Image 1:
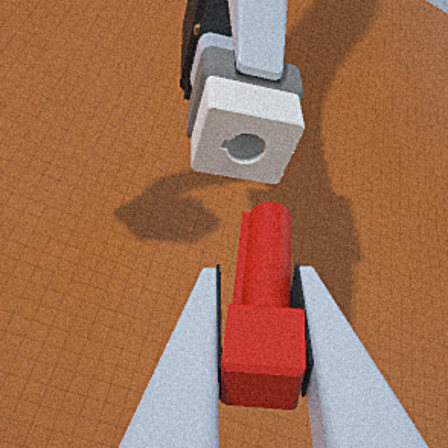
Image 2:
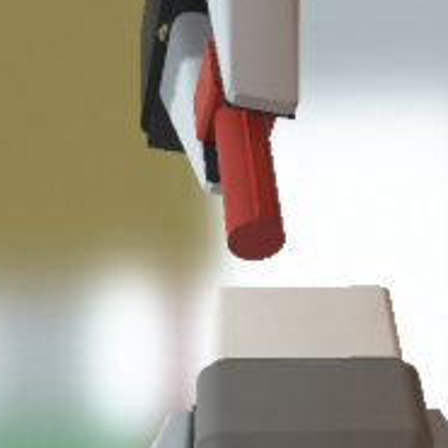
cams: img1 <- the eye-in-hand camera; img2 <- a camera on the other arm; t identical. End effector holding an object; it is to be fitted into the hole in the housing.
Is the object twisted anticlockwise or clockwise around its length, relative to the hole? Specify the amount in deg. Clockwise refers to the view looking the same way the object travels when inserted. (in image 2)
14° anticlockwise

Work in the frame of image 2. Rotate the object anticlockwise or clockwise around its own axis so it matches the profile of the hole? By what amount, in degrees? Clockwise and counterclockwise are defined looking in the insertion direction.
14° clockwise
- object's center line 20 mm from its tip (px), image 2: [245, 158]
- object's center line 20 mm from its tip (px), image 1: [266, 284]
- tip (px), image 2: [256, 241]

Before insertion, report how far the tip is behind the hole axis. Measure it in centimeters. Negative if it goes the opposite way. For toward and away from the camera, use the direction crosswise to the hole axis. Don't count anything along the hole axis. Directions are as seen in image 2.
0.24

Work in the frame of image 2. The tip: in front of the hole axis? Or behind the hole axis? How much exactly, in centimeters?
0.24 cm behind

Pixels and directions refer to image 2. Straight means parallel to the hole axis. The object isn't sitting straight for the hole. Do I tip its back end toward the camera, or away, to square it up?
Away

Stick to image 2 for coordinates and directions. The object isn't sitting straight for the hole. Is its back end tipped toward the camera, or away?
Toward
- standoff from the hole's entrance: 2.84 cm

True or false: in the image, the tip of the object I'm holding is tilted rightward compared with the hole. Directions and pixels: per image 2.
True

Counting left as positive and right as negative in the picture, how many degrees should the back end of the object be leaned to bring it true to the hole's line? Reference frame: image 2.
-4°
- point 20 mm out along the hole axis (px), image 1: [250, 203]

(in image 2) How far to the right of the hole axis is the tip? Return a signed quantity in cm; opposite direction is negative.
-0.52

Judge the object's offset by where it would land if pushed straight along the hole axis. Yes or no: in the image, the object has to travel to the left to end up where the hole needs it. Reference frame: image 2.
No
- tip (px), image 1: [270, 218]
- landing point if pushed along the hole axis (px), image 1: [261, 137]
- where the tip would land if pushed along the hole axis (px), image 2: [261, 368]
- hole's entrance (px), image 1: [246, 149]
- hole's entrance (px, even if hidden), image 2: [297, 354]
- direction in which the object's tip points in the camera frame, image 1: [0.06, -0.71, 0.71]

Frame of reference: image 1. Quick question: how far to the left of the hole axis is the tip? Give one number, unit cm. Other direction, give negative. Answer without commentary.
-0.44

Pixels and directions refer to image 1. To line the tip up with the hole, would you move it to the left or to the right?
left
